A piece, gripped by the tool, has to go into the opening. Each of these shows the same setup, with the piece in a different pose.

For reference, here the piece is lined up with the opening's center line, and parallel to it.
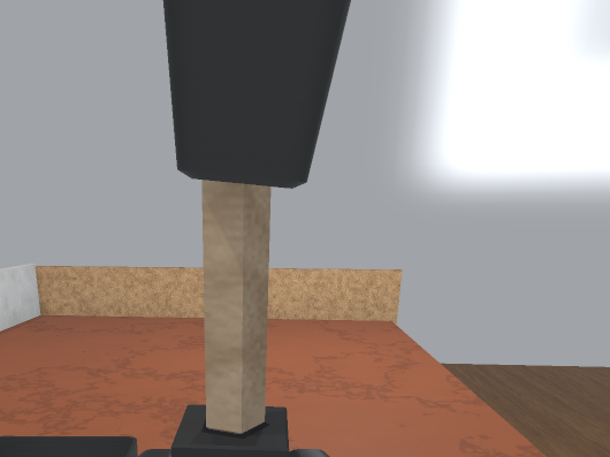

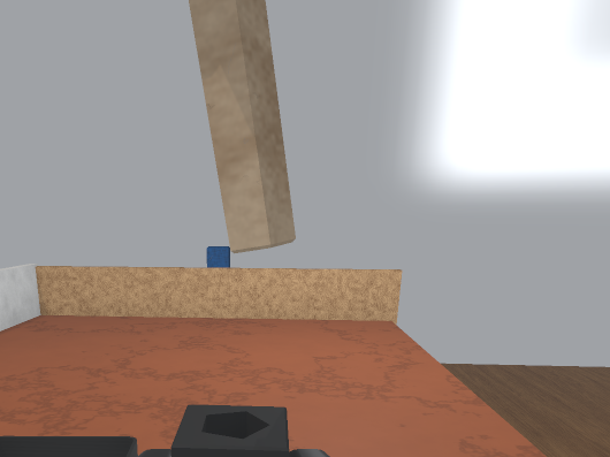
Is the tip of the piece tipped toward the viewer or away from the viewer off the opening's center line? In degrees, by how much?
3° toward
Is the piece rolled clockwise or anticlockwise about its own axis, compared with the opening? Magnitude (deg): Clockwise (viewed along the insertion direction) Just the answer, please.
1° clockwise
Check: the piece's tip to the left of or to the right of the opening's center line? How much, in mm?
3.8 mm right
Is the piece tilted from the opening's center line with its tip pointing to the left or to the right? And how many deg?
10° right
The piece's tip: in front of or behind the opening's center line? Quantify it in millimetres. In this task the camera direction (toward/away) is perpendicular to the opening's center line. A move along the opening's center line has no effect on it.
0.2 mm behind
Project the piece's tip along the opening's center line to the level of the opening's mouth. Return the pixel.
x=257, y=423

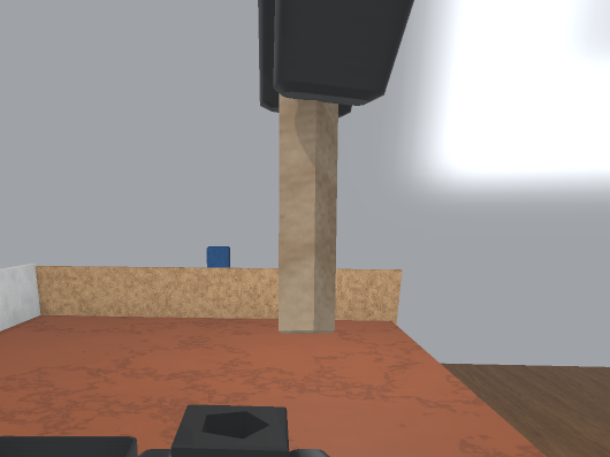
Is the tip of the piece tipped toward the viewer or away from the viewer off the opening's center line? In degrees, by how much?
15° toward
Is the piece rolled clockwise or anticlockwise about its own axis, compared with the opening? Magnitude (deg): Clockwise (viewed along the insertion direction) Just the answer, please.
4° clockwise
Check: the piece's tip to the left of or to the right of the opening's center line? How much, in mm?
10.9 mm right
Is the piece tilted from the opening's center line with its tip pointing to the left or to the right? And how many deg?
2° right
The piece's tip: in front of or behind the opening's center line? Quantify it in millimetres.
9.1 mm behind
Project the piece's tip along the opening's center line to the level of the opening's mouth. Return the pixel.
x=300, y=404

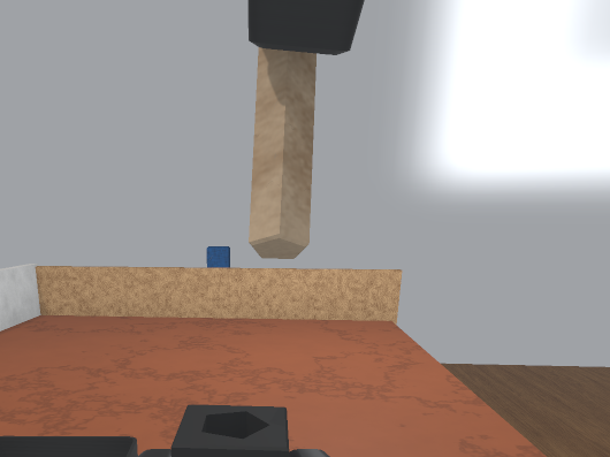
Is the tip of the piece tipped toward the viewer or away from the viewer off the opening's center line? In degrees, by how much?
29° toward
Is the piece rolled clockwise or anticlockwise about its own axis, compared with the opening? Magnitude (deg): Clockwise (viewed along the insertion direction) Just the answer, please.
18° clockwise
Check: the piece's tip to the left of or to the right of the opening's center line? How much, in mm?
6.6 mm right
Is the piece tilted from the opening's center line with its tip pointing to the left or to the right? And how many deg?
2° left
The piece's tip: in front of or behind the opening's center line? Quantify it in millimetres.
10.6 mm behind
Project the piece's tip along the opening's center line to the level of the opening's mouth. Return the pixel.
x=273, y=400

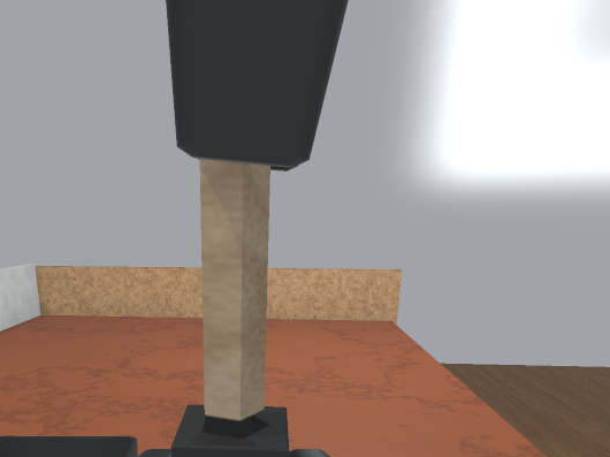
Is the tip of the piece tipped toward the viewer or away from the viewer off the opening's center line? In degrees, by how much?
0°
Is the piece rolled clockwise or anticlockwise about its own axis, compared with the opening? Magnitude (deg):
0°
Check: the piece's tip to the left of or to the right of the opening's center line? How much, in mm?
0.2 mm left
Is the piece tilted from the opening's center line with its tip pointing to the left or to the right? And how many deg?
0°
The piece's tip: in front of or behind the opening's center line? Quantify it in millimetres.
0.5 mm in front
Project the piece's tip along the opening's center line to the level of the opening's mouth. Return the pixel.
x=232, y=425

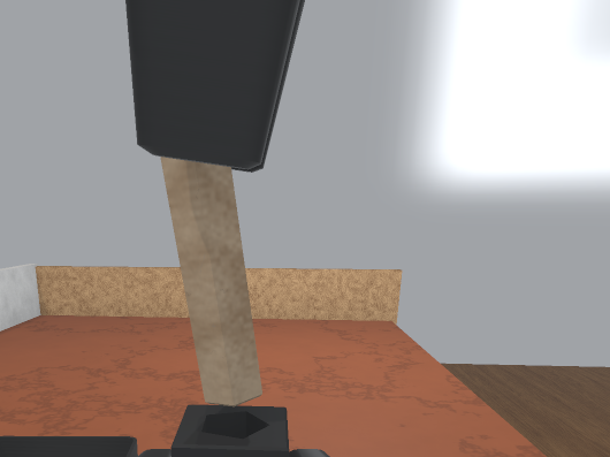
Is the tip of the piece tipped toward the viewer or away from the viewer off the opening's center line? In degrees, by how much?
0°
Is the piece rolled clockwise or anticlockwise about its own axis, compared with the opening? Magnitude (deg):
14° clockwise
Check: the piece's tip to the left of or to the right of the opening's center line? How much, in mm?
0.1 mm right
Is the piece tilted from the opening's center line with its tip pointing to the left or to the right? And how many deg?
9° right
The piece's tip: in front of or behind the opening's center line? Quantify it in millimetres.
4.5 mm behind
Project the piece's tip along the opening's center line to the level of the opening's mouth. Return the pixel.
x=234, y=413

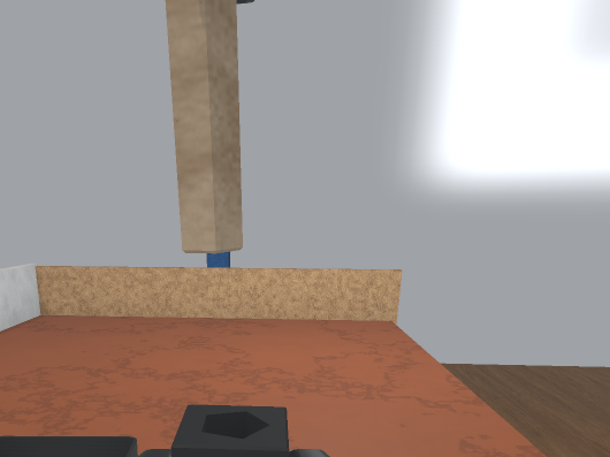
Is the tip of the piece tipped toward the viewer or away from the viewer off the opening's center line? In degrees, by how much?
0°
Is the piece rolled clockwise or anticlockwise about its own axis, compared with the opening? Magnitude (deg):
4° clockwise
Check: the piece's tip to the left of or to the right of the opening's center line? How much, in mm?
3.3 mm left
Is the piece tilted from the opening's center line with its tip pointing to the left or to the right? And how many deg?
2° right
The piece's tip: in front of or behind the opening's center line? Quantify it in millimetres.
9.3 mm behind
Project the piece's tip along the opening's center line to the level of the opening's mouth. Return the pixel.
x=213, y=402

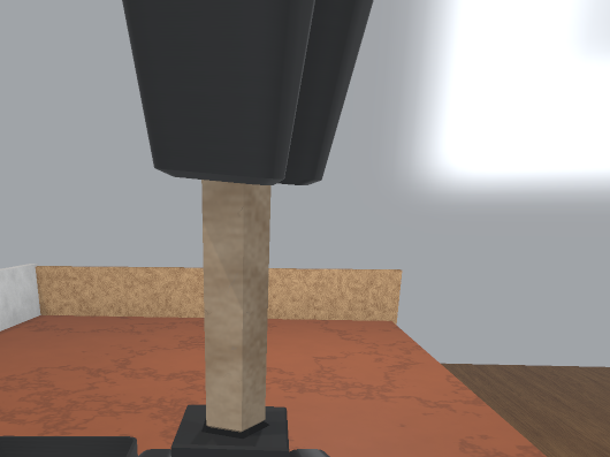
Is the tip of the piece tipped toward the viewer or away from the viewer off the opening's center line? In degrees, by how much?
0°
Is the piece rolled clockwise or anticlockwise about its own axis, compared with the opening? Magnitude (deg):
0°
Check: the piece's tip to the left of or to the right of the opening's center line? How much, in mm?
0.0 mm
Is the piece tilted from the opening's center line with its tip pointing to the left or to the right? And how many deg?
0°
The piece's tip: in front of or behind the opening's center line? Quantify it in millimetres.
0.0 mm
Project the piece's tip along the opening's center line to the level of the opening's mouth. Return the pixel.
x=233, y=423
